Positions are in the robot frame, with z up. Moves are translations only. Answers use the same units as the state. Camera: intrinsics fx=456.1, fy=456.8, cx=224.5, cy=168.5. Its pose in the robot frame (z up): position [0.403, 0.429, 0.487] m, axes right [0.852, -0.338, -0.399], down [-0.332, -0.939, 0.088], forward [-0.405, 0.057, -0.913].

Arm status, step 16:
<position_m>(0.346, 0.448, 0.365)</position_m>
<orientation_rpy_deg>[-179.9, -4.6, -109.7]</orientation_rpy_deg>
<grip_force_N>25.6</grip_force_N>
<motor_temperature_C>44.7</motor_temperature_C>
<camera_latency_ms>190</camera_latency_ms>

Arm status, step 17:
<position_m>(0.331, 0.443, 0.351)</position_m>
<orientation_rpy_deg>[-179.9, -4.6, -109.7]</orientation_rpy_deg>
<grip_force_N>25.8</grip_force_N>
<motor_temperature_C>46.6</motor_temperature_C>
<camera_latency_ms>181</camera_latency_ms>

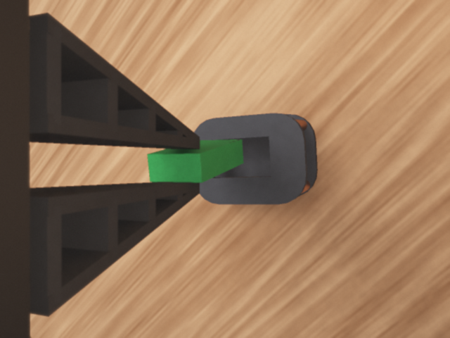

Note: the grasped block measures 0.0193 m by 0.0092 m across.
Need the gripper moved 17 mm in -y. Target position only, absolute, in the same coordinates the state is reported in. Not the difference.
(0.331, 0.426, 0.351)
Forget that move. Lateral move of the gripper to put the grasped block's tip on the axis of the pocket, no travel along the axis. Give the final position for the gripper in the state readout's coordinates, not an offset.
(0.332, 0.439, 0.351)
